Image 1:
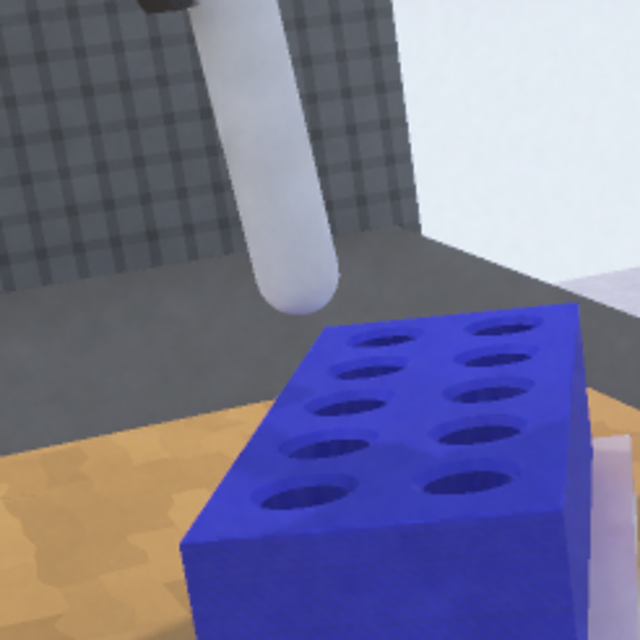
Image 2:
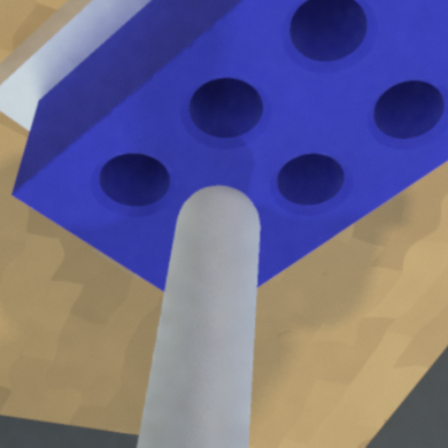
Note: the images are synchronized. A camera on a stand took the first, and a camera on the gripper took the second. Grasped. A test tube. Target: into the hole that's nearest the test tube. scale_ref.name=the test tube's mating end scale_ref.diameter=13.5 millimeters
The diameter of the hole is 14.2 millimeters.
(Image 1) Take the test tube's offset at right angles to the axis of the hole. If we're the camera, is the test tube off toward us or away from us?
toward us
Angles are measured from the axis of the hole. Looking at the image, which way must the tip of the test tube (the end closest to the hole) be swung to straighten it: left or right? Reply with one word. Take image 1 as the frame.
left
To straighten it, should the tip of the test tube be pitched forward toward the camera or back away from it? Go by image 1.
The tip should be pitched forward toward the camera.
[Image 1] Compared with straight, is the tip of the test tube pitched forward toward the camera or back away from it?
The tip is pitched back away from the camera.
